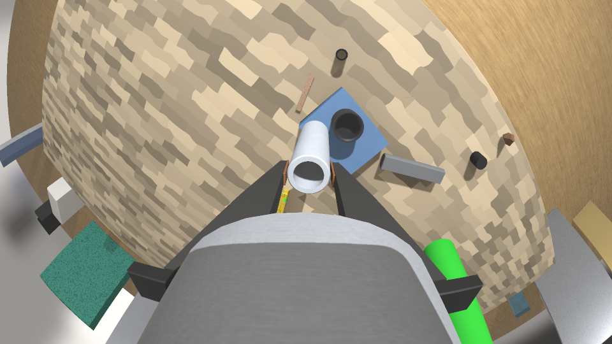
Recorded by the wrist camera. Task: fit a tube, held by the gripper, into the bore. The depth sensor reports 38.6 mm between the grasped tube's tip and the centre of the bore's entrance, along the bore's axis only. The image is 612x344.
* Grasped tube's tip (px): (314, 133)
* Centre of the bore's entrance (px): (348, 127)
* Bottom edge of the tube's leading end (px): (314, 146)
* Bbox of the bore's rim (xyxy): [335, 114, 360, 139]
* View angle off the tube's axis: 16°
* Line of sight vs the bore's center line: 14°
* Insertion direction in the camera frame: [0.04, -0.39, 0.92]
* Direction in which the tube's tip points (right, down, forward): [0.08, -0.42, 0.90]
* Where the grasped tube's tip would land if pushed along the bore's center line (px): (314, 126)
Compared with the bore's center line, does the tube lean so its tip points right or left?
Right
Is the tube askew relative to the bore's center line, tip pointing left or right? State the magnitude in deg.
Right, 2°
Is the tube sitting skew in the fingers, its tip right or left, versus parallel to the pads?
Right
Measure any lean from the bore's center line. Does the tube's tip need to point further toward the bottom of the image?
Yes
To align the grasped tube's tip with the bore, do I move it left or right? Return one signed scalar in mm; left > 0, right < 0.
-42
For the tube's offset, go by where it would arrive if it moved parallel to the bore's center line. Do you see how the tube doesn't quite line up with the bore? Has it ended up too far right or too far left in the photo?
It's ended up too far left.
